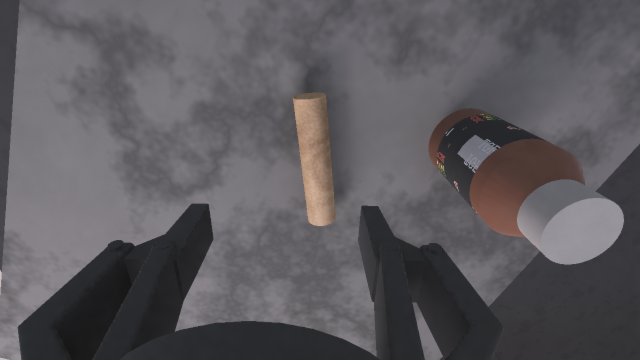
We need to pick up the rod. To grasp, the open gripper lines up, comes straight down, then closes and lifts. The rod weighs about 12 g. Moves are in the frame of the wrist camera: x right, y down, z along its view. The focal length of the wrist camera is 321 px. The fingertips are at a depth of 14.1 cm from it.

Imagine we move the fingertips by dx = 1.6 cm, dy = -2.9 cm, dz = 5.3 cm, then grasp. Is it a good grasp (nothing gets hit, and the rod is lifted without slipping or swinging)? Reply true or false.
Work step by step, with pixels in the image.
Open fingertips: (268, 161) and (375, 163)
Their height above the table: 0.8 cm
Way in: clear.
The fingers overlap it by 1.0 cm from their tips.
Width at the pads: 1.9 cm
Once gripped, the pads press on it head-on.
Weight: about 12 g
Center of mass: (316, 162), 0.1 cm horizontally from the middle of where it's gripped
The pads can hold that.
Answer: true

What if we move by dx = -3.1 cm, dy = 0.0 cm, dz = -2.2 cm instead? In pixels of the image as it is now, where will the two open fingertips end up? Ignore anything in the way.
(106, 230) and (283, 231)

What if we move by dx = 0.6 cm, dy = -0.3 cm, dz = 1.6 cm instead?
(235, 210) and (368, 212)
